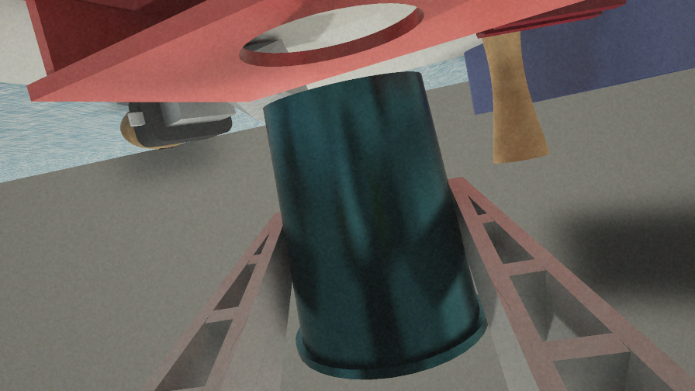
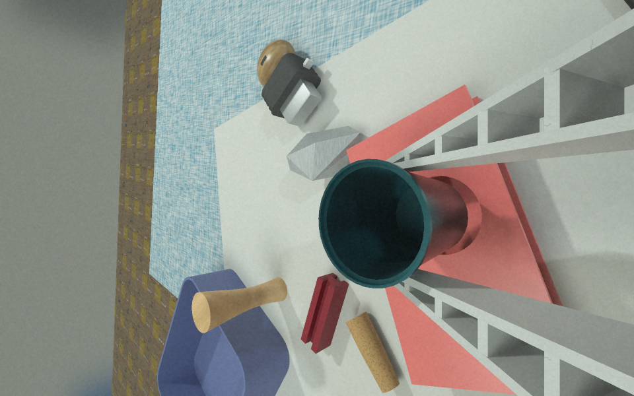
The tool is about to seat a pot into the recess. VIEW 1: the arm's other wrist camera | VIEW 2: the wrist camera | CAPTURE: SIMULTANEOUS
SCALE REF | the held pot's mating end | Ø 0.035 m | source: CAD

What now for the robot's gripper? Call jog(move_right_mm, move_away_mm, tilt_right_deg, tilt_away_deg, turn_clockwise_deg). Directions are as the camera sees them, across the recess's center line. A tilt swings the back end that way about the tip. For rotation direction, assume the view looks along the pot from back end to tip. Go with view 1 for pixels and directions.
jog(0.1, -0.2, 0, 0, 0)

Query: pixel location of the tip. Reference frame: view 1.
[341, 93]

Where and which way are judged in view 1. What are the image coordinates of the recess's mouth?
[331, 40]

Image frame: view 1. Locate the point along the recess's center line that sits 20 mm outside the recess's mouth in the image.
[350, 131]

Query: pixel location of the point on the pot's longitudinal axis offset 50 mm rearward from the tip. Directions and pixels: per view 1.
[386, 307]

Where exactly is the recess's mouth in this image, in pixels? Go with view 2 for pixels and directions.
[438, 215]

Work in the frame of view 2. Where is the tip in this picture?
[428, 216]

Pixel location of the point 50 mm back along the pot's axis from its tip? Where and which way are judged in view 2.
[372, 222]

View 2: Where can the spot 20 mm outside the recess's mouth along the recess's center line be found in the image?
[421, 217]

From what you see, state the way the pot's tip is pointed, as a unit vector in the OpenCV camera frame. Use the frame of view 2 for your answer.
[0.68, 0.00, 0.74]

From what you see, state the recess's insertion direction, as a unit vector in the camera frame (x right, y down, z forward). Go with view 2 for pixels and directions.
[0.68, 0.00, 0.74]

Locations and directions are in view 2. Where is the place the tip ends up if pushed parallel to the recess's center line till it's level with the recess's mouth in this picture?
[437, 215]

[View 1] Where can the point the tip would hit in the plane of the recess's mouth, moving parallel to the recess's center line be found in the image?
[330, 40]
